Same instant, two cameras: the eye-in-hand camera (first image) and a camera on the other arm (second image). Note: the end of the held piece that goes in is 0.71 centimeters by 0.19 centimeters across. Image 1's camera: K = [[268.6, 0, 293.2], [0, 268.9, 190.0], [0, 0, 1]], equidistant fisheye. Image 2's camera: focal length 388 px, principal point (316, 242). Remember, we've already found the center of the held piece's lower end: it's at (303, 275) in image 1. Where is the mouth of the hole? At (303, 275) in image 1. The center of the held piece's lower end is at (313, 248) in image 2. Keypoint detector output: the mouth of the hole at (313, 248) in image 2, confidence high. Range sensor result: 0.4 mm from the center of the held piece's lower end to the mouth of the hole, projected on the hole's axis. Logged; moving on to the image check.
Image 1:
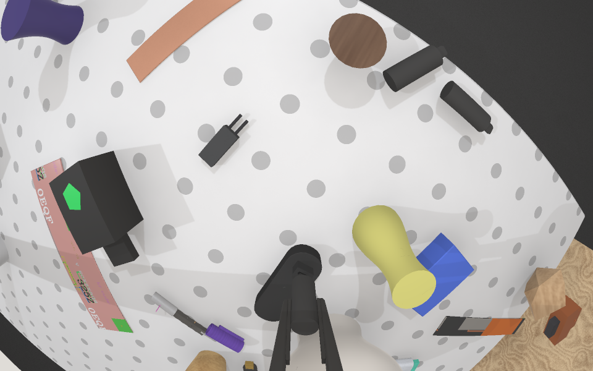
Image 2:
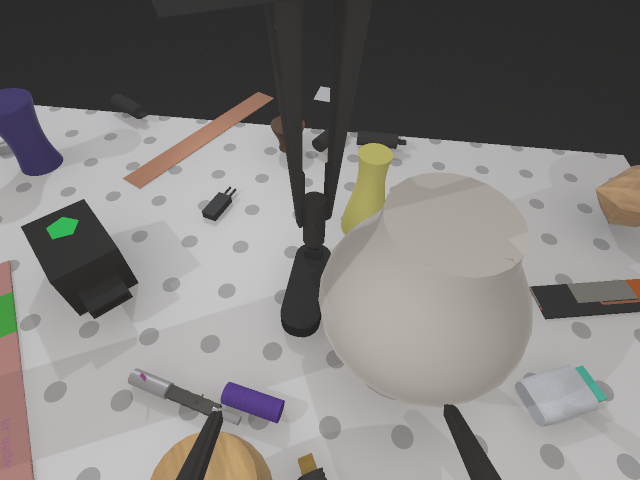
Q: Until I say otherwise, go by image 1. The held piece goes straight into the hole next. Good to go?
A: Not yet. Turn the held piece 3.4 deg clockwise, as seen from its rear end. Then guide it straight in.
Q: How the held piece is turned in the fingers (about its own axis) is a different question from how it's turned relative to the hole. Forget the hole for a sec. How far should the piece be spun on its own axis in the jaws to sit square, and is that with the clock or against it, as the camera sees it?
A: 30.3 degrees against the clock
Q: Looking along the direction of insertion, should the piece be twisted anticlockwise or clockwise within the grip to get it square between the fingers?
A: anticlockwise
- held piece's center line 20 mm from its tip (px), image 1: (303, 295)
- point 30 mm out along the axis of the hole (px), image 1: (304, 306)
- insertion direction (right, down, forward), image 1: [0.01, -0.28, 0.96]
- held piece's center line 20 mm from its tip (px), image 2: (314, 227)
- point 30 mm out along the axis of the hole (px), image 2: (314, 216)
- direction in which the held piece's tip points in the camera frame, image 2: [-0.02, 0.64, 0.77]
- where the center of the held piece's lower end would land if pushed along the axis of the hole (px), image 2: (313, 248)
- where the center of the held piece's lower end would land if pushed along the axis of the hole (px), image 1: (303, 275)
